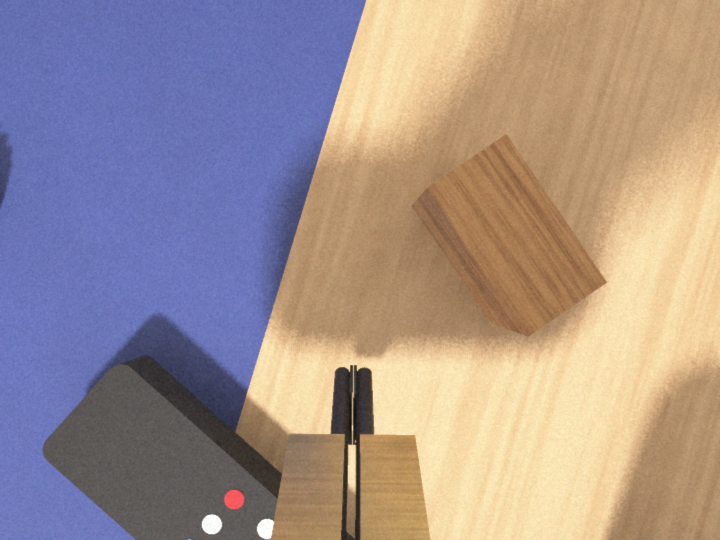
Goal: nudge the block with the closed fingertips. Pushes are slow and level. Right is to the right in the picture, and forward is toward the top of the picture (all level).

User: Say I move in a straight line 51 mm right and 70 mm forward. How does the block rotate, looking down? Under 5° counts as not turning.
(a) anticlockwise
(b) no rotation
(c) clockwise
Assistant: c

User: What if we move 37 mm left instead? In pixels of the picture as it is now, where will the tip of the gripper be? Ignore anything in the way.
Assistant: (247, 390)
